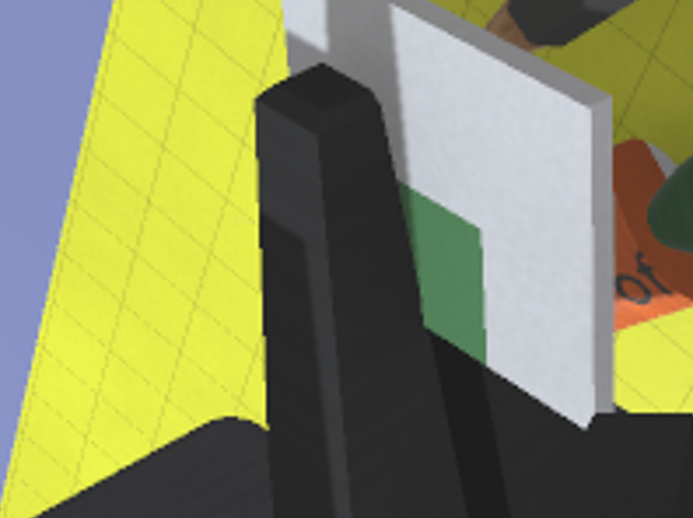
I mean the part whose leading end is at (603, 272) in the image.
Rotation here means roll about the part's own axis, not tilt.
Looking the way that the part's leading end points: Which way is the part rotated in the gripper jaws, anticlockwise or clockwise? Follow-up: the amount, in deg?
Anticlockwise, 6 deg
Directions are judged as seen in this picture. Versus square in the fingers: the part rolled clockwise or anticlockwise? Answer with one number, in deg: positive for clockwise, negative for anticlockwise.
+6
